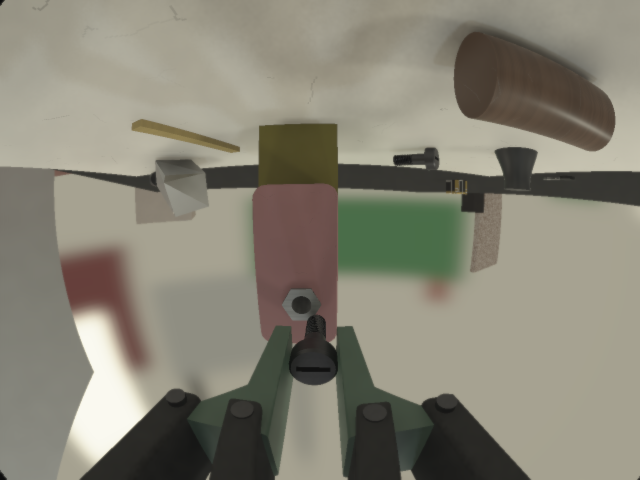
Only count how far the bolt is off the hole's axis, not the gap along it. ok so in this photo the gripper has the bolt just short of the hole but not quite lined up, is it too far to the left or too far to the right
too far to the right
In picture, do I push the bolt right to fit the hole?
No
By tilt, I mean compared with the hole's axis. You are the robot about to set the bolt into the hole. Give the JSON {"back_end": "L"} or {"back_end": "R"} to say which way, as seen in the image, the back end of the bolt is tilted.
{"back_end": "L"}
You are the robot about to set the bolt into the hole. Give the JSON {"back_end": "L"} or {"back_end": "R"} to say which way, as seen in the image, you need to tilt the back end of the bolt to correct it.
{"back_end": "R"}
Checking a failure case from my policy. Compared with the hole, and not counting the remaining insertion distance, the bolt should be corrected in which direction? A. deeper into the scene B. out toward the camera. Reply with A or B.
B
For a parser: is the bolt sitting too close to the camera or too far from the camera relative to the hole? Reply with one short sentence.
It is too far from the camera.
